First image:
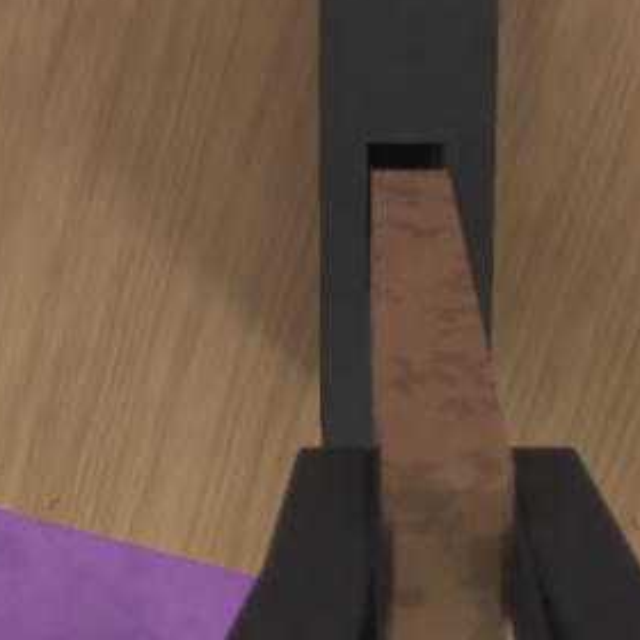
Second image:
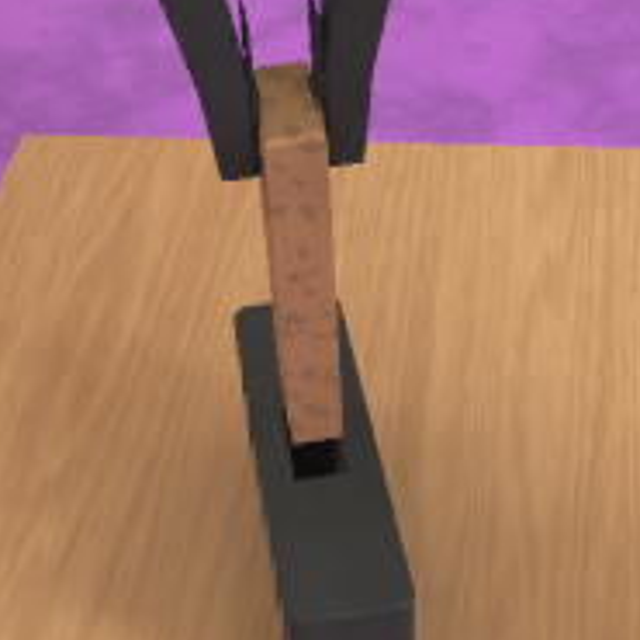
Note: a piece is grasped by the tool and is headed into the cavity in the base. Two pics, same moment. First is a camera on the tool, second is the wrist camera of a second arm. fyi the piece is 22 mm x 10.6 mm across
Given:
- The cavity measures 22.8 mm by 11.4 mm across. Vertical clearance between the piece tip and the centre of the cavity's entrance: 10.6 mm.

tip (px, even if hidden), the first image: (408, 241)
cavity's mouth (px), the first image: (405, 217)
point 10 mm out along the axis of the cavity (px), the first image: (408, 237)
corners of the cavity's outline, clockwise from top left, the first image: (367, 143), (444, 143), (442, 290), (366, 290)
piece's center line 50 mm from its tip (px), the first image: (428, 431)
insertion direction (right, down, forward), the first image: [0.00, -0.18, 0.98]
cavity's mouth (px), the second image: (313, 439)
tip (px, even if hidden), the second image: (310, 404)
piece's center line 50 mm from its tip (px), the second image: (295, 217)
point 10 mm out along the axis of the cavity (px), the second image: (310, 405)
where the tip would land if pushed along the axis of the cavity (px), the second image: (313, 441)
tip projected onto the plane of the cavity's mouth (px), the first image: (405, 220)

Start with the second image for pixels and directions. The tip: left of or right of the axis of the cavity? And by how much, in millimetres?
0.0 mm

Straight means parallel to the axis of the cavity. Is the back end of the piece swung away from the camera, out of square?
No

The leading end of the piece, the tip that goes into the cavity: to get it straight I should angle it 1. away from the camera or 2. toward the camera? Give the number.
2
